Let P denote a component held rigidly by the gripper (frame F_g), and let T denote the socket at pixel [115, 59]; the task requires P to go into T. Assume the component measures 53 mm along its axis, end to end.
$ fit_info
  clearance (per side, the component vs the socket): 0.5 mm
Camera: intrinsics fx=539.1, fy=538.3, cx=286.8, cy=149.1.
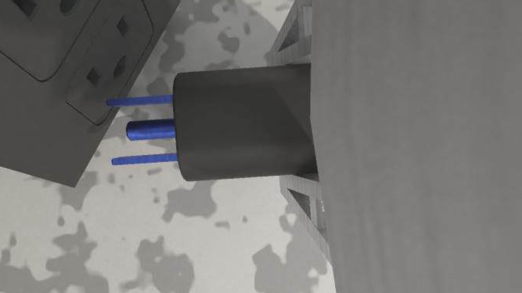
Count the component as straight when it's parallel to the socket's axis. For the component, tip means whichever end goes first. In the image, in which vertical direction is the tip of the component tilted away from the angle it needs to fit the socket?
Down
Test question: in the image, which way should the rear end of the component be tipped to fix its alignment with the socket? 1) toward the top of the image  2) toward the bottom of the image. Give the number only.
2
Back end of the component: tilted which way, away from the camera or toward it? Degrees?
Toward the camera, 3°
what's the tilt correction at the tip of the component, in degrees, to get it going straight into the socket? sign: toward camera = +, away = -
+3°
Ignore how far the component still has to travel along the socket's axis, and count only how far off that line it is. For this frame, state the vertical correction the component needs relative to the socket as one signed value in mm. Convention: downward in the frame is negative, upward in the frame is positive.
+14 mm
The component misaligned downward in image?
Yes
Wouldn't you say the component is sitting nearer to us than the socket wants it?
No
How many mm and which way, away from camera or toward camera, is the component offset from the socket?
2 mm away from the camera.
